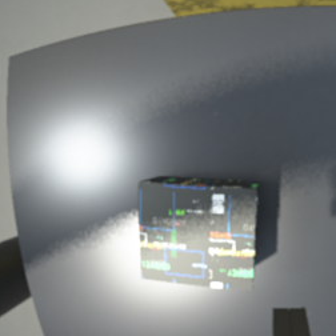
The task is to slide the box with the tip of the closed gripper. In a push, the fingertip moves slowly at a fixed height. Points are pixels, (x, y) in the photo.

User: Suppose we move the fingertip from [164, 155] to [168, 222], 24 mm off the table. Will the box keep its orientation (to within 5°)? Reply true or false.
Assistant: false
